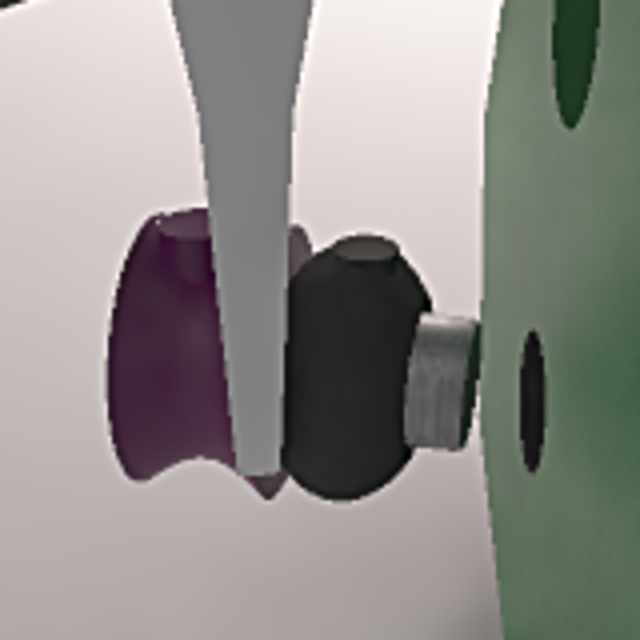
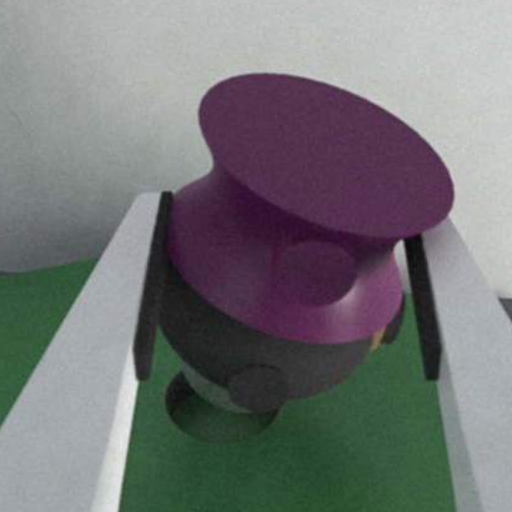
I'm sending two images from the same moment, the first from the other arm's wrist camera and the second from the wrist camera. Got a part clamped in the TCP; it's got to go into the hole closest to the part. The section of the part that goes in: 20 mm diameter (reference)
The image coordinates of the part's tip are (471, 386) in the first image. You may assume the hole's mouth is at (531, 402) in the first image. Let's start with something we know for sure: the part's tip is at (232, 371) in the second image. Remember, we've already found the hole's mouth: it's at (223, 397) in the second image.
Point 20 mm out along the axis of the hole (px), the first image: (398, 406)
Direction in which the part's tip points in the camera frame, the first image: [0.96, 0.15, -0.22]
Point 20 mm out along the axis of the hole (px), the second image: (223, 317)
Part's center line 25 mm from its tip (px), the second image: (276, 268)
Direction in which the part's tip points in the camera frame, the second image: [-0.32, 0.79, 0.53]
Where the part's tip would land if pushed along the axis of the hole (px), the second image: (232, 406)
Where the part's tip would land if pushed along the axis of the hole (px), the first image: (531, 384)
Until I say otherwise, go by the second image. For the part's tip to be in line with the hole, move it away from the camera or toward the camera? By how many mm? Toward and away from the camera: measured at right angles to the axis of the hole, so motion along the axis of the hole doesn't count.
2.1 mm away
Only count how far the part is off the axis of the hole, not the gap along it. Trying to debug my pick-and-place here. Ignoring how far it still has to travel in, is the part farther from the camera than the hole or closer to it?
Closer
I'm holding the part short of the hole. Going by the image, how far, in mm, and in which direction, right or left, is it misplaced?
1.8 mm, right
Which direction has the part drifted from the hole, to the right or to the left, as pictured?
It has drifted to the right.
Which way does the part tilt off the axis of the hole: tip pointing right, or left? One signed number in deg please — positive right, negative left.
-17
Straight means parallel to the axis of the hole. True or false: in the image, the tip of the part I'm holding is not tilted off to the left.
False
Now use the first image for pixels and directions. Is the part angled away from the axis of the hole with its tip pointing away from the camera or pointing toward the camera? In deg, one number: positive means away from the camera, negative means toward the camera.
-15
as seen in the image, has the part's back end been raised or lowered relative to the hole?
it's been raised.
